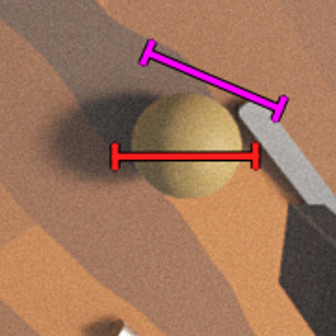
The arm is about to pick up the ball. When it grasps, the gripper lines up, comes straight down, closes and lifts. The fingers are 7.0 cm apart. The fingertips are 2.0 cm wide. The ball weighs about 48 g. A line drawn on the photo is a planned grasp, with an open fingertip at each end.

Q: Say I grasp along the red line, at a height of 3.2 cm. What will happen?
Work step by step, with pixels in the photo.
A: Open fingertips: (115, 156) and (255, 156)
Way in: clear.
The fingers overlap it by 2.2 cm from their tips.
Width at the pads: 5.1 cm
Once gripped, the pads press on it about 10° from head-on.
Weight: about 48 g
Center of mass: (184, 145), 0.4 cm horizontally from the middle of where it's gripped
The pads can hold that.
Answer: It's held firmly, and lifts cleanly.
